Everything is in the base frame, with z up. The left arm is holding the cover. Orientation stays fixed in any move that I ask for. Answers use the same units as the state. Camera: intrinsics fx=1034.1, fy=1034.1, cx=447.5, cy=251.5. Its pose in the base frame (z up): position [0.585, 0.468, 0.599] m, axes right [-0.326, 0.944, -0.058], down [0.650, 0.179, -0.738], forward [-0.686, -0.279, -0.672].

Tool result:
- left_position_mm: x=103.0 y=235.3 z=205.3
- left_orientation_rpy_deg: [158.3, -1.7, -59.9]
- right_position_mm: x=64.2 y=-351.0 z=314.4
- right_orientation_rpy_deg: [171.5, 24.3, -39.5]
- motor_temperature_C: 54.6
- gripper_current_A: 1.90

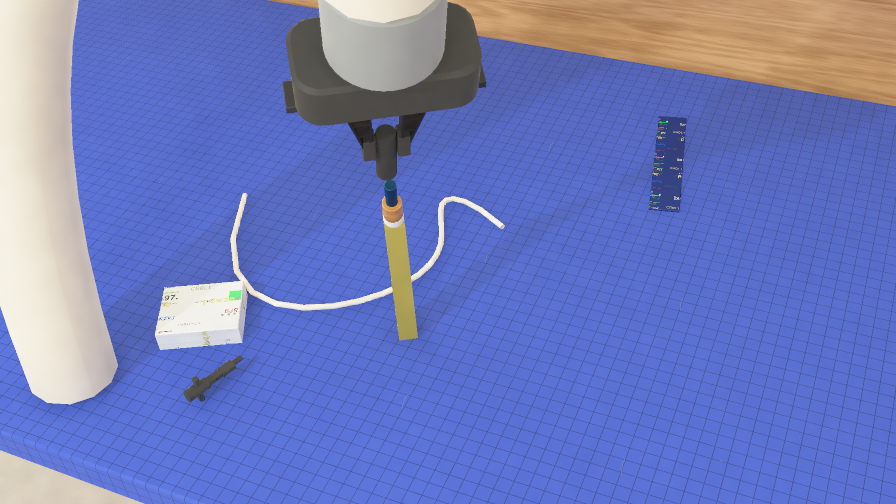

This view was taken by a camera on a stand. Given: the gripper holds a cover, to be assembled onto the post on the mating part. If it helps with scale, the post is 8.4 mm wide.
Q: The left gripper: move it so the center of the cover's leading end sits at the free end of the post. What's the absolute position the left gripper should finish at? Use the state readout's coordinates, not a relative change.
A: x=98.3 y=234.4 z=190.5
